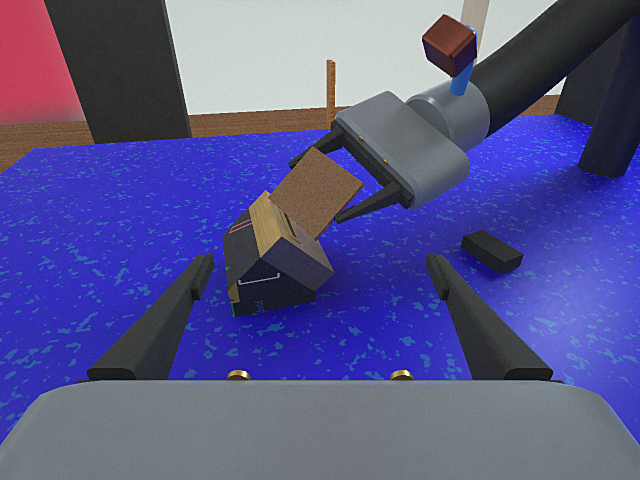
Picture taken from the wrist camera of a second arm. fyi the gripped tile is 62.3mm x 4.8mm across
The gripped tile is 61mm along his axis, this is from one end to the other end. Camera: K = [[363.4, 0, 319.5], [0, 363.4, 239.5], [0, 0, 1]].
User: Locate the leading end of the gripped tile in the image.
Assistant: (290, 218)
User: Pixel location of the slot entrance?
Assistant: (287, 219)
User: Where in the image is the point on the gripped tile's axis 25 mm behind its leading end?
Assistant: (310, 196)
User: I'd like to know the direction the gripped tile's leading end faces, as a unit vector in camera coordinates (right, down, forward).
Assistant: [-0.66, 0.75, 0.01]
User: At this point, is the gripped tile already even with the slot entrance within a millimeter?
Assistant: No
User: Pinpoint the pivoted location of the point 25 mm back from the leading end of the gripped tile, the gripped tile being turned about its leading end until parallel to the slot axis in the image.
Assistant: (311, 197)
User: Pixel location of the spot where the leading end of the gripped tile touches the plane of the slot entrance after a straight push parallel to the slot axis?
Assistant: (281, 227)
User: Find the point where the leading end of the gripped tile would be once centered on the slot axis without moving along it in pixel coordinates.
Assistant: (295, 211)
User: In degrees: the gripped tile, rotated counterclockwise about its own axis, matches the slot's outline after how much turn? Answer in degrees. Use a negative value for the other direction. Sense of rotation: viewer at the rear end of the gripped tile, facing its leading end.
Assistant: -29
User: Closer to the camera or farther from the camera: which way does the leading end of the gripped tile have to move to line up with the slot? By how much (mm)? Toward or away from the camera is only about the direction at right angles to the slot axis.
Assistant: Unclear from this view: probably between 26.0 mm farther and 43.0 mm farther. A closer look or another angle would help.
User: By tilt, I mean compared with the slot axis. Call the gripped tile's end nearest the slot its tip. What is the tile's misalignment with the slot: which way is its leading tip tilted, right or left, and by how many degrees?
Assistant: Right, 3 degrees
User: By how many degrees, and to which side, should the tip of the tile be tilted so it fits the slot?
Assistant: 3° to the left
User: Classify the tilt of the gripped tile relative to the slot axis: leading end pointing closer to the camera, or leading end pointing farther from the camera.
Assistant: Closer
